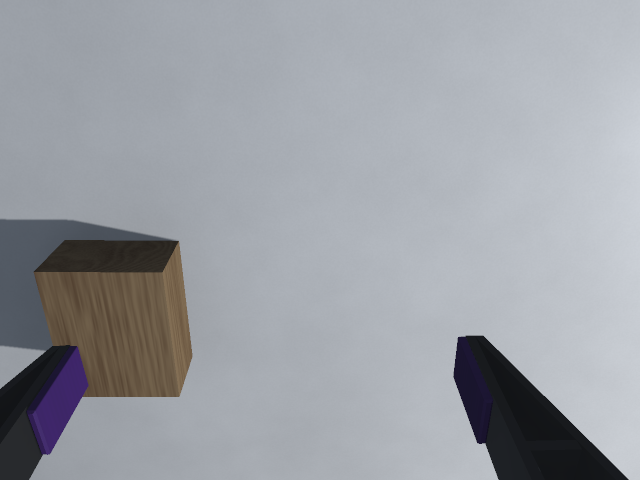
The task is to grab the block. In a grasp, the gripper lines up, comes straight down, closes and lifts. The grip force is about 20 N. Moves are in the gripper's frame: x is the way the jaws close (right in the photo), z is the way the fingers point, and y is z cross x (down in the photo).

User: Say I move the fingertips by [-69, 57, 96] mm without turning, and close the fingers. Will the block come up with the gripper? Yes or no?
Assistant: Yes

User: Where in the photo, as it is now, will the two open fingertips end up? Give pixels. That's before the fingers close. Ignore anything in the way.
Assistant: [39, 325] and [216, 320]

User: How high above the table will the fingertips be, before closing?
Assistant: 15 mm
